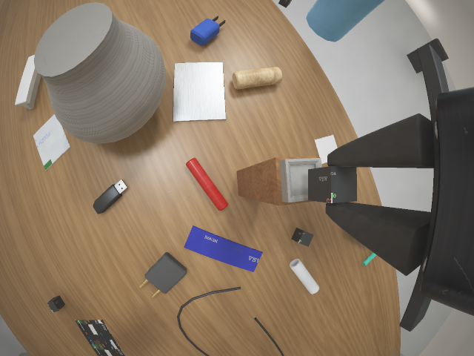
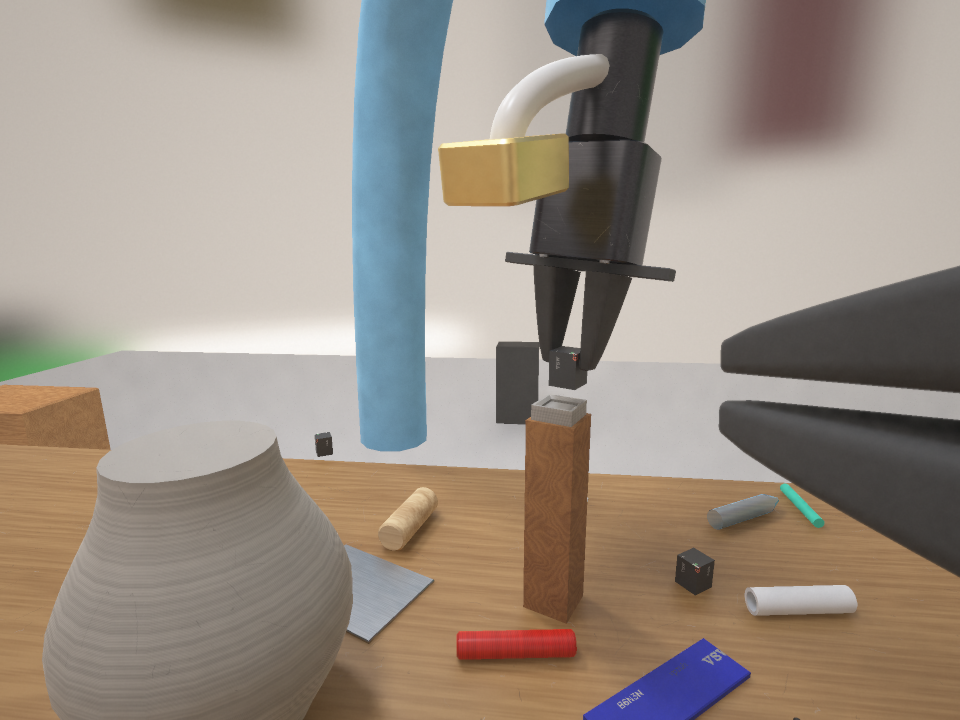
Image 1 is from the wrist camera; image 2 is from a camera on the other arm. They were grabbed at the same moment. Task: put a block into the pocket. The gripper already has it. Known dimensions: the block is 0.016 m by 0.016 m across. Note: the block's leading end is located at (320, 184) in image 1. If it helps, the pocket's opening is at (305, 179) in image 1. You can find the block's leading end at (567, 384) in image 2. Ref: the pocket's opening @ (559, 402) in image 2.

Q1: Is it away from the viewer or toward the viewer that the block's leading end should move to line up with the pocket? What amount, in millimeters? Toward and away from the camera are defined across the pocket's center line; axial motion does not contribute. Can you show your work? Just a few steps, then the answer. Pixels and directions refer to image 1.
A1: Image 1: leading end at (320, 184), pocket at (305, 179)
Image 2: leading end at (567, 384), pocket at (559, 402)
Let g be the gap along the axis, d the offset away from image 1's camera, and s the offset downward in image 1
s ≈ 3.2 mm
In image 1 it looks 8.0 mm out along the axis: 0.5 g + 0.87 d - 0.02 s = 8.0
In image 2 it looks 10.2 mm out along the axis: 0.95 g + 0.28 d - 0.13 s = 10.2
Solving: g = 10.2 mm, d = 3.4 mm
Answer: Toward, 3.4 mm
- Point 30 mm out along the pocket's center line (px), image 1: (338, 177)
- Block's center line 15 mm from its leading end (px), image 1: (337, 184)
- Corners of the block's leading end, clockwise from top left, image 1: (307, 169), (332, 169), (332, 199), (308, 200)
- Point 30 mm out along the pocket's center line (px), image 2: (561, 350)
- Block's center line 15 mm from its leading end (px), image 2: (568, 358)
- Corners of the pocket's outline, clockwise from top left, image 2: (539, 404), (551, 396), (579, 400), (568, 409)
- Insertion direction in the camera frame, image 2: [0.01, 0.97, 0.23]
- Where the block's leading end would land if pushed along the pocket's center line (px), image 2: (567, 401)
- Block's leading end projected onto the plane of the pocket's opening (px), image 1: (311, 184)
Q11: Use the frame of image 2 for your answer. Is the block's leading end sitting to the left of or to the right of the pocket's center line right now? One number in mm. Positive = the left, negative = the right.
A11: -4.4
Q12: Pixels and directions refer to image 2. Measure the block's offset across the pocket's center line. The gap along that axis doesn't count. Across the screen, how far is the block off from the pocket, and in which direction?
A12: 4.4 mm to the right
